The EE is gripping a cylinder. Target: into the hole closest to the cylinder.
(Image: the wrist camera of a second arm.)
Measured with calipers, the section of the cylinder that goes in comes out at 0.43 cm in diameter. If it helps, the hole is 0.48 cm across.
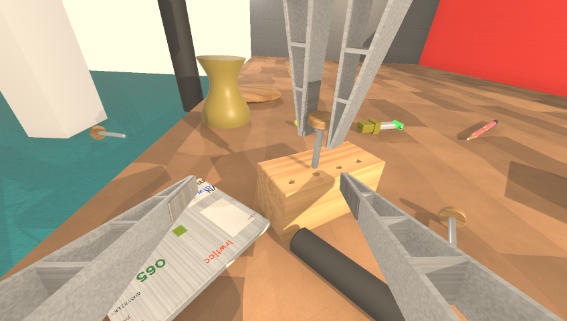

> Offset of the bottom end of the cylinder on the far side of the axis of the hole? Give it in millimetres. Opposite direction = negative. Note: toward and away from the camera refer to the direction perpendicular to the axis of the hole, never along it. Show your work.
Tip at (314, 168), hole at (316, 173)
Gap along the axis ≈ 1.9 mm
Pushed straight in, it lands at (313, 170)
Its miss has a component of 3.0 px away from the camera
Scale that way ≈ 0.85 px/mm
Offset = 3.0 / 0.85 = 3.5 mm
=> 3.5
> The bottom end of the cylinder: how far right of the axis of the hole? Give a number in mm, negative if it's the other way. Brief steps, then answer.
Tip at (314, 168), hole at (316, 173)
Gap along the axis ≈ 1.9 mm
Pushed straight in, it lands at (313, 170)
Its miss has a component of 2.6 px left
Scale that way ≈ 1.57 px/mm
Offset = 2.6 / 1.57 = 1.7 mm
=> -1.7
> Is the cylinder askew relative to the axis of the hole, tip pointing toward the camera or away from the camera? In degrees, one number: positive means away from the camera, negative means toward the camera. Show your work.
Tip at (314, 168)
30 mm back along its center line: (321, 126)
If it were straight, that would be at (320, 124)
The difference has a component of 2.0 px toward the camera
At about 0.63 px/mm, that's 2.0 / 0.63 = 3.2 mm
Its tail end leans asin(3.2 / 30) = 6° that way, so its tip points away from the camera
=> 6
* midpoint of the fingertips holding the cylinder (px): (319, 139)
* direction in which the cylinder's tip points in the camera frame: [-0.04, 0.80, 0.60]
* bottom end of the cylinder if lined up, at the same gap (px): (316, 171)
